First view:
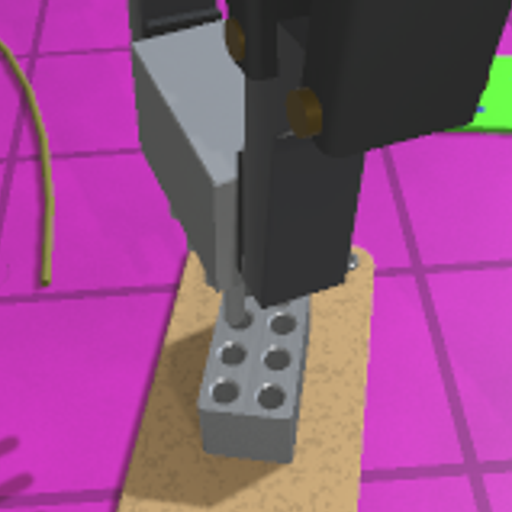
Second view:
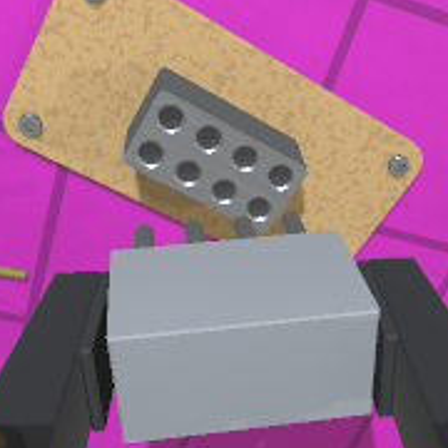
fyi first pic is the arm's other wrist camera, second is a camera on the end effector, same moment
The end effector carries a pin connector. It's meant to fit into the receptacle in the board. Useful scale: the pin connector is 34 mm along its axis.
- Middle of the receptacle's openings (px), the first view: x=257, y=338
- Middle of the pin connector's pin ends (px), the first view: x=227, y=254
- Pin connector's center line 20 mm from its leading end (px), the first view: x=226, y=166
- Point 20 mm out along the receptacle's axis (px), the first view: x=253, y=262
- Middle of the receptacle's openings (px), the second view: x=216, y=166
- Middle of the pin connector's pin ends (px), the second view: x=219, y=247
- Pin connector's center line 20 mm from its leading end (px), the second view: x=234, y=315
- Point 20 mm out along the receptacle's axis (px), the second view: x=222, y=215
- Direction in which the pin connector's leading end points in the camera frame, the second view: [-0.14, -0.51, 0.85]
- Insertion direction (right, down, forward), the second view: [-0.08, -0.54, 0.84]
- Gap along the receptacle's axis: 0.0232 m
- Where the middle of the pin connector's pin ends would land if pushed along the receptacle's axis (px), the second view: x=213, y=186
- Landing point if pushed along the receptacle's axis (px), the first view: x=234, y=343
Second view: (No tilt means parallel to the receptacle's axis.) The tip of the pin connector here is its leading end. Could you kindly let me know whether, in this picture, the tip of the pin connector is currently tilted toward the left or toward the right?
The tip is tilted toward the left.
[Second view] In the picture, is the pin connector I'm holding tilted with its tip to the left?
Yes
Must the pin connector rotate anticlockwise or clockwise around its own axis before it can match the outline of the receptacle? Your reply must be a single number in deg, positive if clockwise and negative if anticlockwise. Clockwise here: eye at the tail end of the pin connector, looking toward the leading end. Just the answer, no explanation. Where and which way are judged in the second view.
33
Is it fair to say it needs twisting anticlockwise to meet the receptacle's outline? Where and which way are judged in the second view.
No
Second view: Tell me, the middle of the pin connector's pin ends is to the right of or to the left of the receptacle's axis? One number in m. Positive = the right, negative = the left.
-0.0010
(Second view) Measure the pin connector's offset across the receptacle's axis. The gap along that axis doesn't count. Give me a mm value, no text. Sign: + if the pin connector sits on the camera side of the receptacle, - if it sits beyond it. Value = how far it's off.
-4.2
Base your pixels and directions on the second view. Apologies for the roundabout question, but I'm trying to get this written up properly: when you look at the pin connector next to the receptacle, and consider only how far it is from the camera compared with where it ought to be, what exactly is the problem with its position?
It's too far from the camera
